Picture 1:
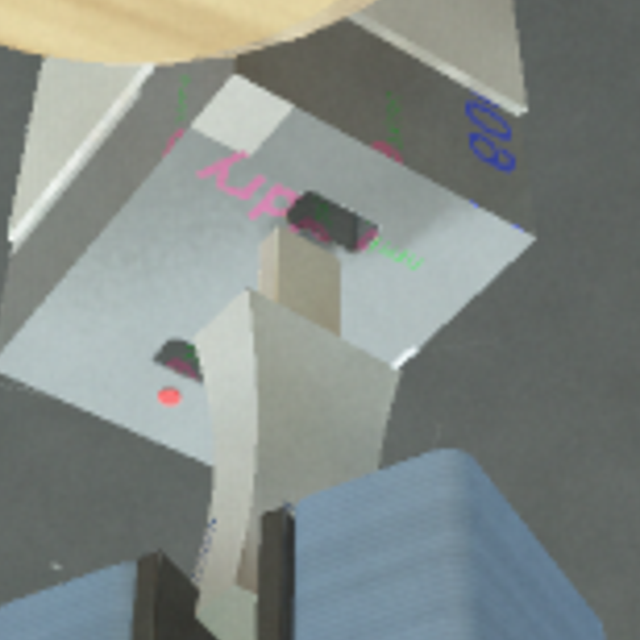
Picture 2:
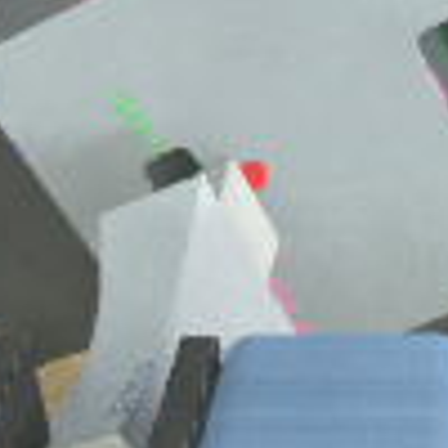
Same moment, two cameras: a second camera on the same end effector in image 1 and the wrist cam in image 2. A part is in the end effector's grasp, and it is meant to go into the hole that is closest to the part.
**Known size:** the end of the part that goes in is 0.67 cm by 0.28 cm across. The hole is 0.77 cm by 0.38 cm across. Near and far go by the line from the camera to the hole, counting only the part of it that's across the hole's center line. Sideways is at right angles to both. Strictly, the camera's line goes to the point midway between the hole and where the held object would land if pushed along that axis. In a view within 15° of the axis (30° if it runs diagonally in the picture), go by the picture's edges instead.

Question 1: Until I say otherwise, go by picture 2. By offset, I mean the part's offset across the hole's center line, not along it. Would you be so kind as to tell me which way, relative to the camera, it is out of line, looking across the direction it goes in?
Toward the camera
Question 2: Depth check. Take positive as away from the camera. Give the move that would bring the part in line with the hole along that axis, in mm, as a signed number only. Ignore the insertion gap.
+1.6
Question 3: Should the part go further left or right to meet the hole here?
left
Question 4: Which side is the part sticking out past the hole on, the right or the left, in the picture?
right
